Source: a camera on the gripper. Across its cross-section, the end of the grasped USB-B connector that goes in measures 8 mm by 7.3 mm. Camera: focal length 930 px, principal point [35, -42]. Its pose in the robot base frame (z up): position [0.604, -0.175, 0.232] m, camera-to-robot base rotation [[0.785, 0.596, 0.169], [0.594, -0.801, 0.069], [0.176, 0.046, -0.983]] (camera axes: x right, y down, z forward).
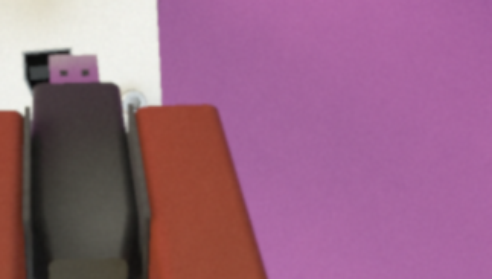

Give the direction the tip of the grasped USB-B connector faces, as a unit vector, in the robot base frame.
[-0.12, 0.42, -0.90]
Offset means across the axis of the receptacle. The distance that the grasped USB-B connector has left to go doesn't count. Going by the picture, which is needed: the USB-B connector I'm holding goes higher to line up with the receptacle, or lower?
lower
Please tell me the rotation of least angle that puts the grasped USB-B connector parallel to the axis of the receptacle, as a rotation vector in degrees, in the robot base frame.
[-25, -7, 0]
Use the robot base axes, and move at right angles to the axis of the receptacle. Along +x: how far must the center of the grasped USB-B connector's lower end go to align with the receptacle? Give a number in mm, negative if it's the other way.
-0.7
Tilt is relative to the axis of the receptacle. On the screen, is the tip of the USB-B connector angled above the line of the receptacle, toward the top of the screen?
Yes
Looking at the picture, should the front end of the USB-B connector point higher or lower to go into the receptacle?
lower
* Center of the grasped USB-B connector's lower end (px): [73, 72]
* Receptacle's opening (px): [48, 72]
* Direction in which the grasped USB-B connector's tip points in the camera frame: [0.00, -0.45, 0.89]
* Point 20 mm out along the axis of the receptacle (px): [72, 93]
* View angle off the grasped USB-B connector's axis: 34°
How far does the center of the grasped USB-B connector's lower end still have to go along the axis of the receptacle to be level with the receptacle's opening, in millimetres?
Can't tell exactly when looking along the axis: about 8 to 26 mm. A look from the side would settle it.
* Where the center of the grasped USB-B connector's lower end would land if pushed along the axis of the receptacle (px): [60, 62]
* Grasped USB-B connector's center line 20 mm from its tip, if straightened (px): [102, 94]
